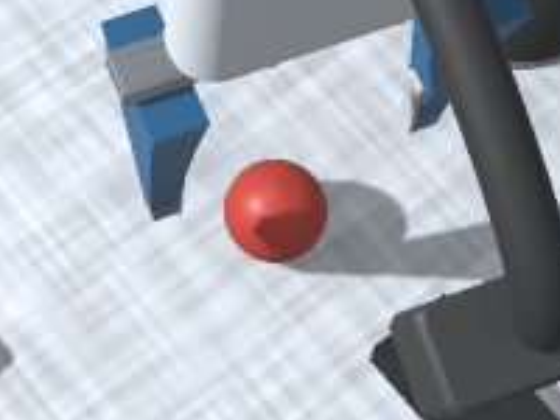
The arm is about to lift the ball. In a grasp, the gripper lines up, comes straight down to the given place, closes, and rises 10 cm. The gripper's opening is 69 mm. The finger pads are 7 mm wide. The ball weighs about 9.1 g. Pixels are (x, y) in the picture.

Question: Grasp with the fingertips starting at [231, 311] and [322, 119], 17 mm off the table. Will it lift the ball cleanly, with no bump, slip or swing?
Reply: Yes
